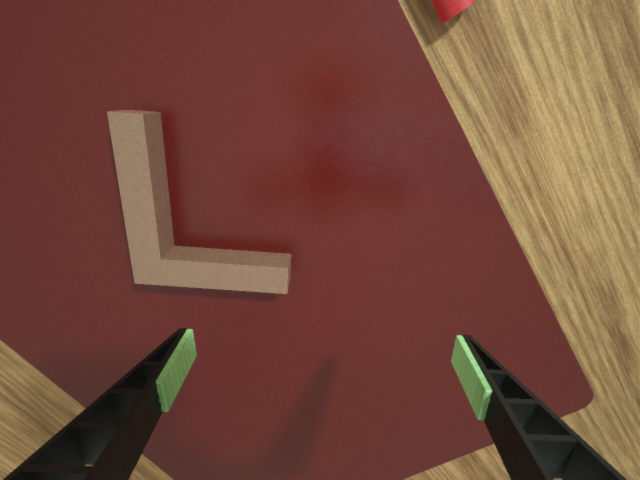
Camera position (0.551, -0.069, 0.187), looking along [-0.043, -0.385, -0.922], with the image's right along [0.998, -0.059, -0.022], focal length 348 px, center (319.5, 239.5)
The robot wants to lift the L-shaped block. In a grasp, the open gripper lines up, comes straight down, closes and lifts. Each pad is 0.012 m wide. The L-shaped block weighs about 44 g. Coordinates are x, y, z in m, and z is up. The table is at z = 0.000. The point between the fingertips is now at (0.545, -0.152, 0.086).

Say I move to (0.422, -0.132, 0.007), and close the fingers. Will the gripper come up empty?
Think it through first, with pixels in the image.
Open fingertips: (24, 228) and (188, 231)
Their height above the table: 0.007 m
Way in: clear.
The fingers overlap it by 0.012 m from their tips.
Width at the pads: 0.016 m
Once gripped, the pads press on it head-on.
Weight: about 44 g
Center of mass: (184, 232), 0.018 m horizontally from the middle of where it's gripped
The pads can hold that.
Answer: No.

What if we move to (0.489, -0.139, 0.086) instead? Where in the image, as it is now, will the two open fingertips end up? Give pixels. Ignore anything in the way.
(32, 317) and (294, 323)

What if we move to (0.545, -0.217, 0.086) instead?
(224, 462) and (439, 468)

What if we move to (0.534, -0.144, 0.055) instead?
(192, 282) and (406, 286)

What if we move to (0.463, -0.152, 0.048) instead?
(52, 295) and (248, 299)
